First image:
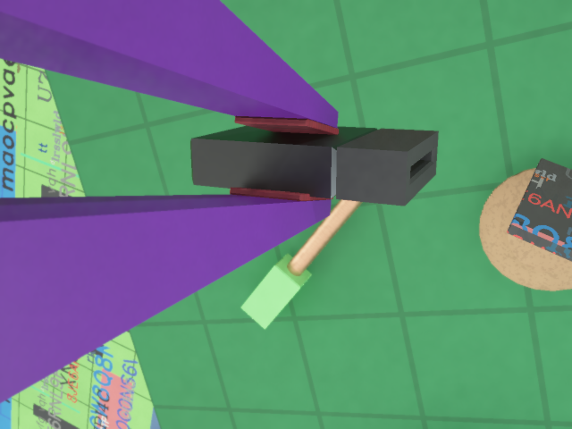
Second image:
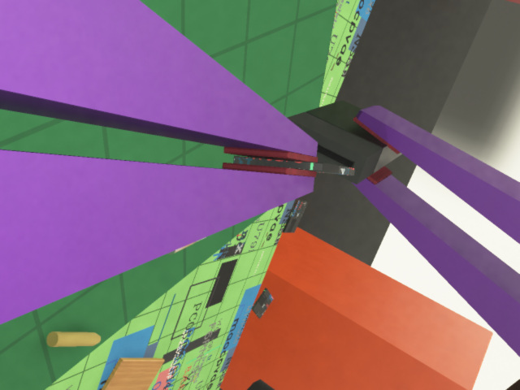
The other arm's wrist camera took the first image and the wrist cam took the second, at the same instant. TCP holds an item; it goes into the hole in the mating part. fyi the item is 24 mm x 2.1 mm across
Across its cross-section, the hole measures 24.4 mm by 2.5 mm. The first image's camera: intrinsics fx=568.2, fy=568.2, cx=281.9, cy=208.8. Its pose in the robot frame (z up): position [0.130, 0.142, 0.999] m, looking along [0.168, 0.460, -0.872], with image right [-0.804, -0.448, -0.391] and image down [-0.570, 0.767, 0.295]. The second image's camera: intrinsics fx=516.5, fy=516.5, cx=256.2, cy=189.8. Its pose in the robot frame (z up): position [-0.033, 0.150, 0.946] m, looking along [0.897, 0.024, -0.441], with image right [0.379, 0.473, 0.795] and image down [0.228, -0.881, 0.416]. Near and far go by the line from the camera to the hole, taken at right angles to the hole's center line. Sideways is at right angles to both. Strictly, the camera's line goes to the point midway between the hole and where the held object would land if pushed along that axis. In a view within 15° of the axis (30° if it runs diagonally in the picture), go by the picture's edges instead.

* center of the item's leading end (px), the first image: (524, 192)
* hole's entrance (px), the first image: (423, 164)
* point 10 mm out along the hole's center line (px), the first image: (472, 168)
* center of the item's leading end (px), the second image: (315, 168)
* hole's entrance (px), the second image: (320, 150)
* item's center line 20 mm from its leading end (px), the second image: (293, 165)
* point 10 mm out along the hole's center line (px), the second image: (306, 156)
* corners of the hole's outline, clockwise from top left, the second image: (292, 132), (352, 162), (350, 169), (290, 138)
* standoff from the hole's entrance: 20 mm
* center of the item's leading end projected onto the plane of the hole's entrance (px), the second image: (343, 154)
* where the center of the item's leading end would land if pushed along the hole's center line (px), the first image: (414, 183)
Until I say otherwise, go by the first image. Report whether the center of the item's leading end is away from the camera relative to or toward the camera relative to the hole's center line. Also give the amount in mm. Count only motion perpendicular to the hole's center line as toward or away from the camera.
7 mm toward
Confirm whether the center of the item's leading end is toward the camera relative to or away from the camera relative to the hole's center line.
toward
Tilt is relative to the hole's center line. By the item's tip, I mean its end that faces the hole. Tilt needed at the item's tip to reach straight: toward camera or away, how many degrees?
Away, 2°
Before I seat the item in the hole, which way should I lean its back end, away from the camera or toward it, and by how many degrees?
Toward the camera, by 2 degrees.
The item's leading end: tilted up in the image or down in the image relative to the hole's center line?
up
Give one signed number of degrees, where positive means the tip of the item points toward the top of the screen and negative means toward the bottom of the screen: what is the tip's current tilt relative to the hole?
19
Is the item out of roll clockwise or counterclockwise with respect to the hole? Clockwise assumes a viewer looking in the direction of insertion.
counterclockwise
